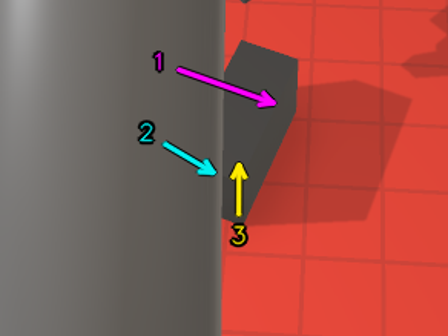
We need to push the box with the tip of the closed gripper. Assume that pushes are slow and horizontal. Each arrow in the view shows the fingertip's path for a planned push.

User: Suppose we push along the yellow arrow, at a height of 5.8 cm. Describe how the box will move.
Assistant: It slides along with almost no turn.
